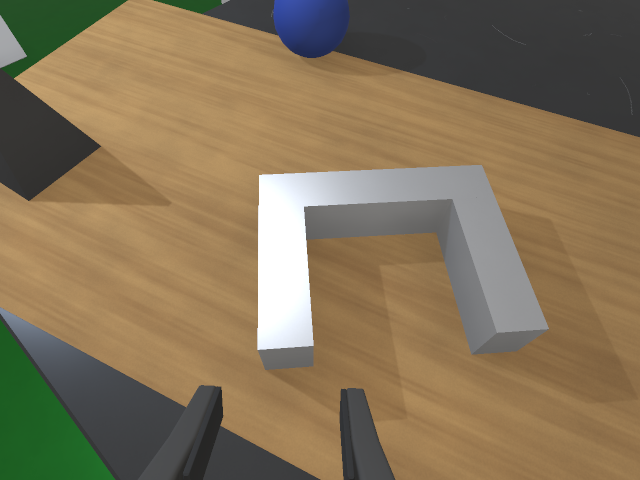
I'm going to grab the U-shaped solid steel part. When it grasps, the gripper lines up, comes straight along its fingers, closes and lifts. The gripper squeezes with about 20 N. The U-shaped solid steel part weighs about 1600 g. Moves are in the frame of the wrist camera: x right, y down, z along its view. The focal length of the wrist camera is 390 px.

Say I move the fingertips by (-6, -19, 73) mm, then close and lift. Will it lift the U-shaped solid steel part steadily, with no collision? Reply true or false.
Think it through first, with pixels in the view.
Open fingertips: (247, 304) and (321, 305)
Their height above the table: 9 mm
Way in: clear.
The fingers overlap it by 37 mm from their tips.
Width at the pads: 25 mm
Once gripped, the pads press on it head-on.
Weight: about 1600 g
Center of mass: (378, 242)
That's more twist than the pads can resist.
Answer: false
